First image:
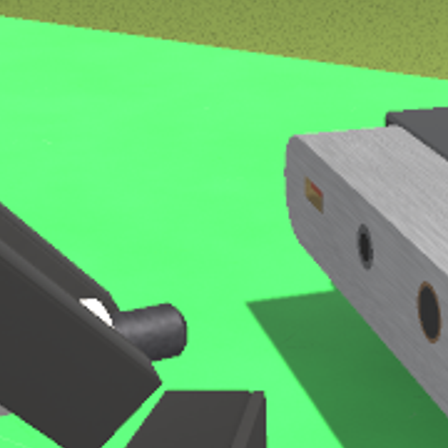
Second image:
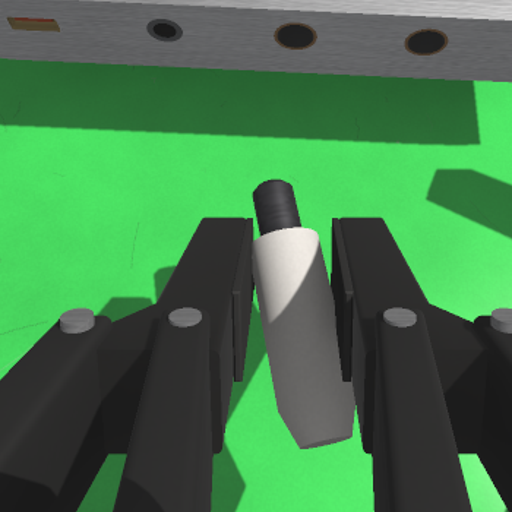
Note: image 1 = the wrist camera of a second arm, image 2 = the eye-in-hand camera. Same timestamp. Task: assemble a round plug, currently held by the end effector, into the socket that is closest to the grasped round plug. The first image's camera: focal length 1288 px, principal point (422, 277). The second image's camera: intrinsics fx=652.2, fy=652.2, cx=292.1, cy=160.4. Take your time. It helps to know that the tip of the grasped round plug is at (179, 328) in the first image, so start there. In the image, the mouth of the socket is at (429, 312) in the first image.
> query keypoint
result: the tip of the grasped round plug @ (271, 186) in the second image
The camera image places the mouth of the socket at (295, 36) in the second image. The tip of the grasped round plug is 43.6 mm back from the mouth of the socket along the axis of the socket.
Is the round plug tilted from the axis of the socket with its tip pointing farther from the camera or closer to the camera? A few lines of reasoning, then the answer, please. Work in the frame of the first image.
If it were straight, the round plug would be seen about 80° from end-on
It's seen about 67° from end-on
Its back end leans 80 - 67 = 13° closer to the camera, so its tip points farther from the camera
Answer: farther
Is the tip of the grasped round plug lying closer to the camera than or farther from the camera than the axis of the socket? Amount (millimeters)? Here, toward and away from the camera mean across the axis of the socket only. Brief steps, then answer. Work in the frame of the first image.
The first image: tip at (179, 328), socket at (429, 312)
The second image: tip at (271, 186), socket at (295, 36)
Let g be the gap along the axis, d the offset away from the first image's camera, and s the offset downward in the first image
s ≈ -3.5 mm
In the first image it looks 41.6 mm out along the axis: 0.93 g + 0.36 d = 41.6
In the second image it looks -3.8 mm across the axis (right is positive): -0.9 d + 0.43 s = -3.8
Solving: g = 43.7 mm, d = 2.6 mm
Answer: farther, 2.6 mm
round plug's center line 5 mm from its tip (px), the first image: (151, 333)
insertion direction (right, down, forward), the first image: [0.93, -0.13, 0.36]
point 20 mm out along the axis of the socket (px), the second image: (292, 102)
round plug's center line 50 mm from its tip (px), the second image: (321, 419)
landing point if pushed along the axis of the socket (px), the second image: (280, 30)
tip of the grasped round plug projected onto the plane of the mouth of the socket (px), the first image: (421, 294)
